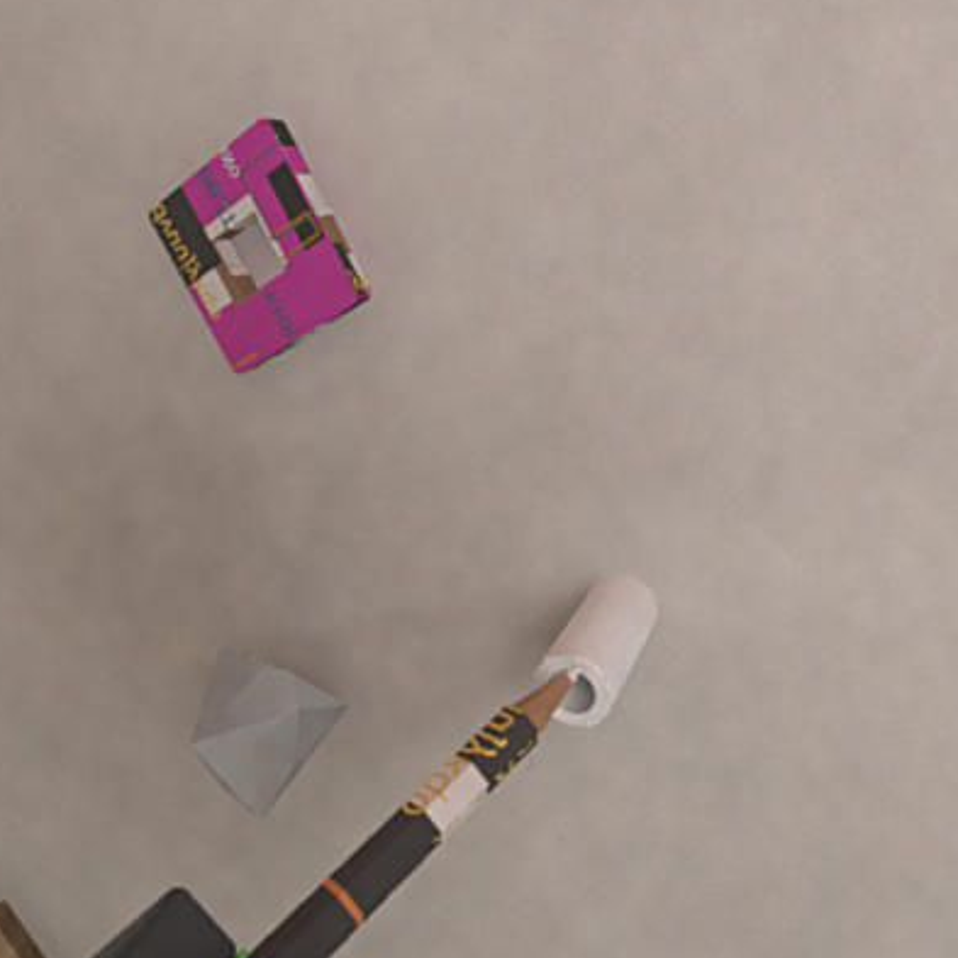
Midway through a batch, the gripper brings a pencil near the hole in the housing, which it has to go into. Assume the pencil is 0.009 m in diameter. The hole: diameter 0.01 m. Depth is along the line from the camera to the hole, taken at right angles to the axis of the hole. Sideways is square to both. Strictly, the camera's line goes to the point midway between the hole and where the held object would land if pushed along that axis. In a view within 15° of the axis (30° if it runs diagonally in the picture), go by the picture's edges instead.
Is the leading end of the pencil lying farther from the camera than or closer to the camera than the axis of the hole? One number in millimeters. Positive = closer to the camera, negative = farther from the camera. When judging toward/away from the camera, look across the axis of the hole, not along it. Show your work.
Leading end at [581, 665], hole at [571, 691]
Gap along the axis ≈ 0.3 mm
Pushed straight in, it lands at [581, 664]
Its miss has a component of 28.5 px closer to the camera
Scale that way ≈ 4.19 px/mm
Offset = 28.5 / 4.19 = 6.8 mm
=> 6.8
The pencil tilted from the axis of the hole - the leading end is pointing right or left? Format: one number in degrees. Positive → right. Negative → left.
12
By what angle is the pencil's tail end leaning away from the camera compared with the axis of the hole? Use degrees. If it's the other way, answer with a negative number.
24
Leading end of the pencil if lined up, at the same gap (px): [570, 692]
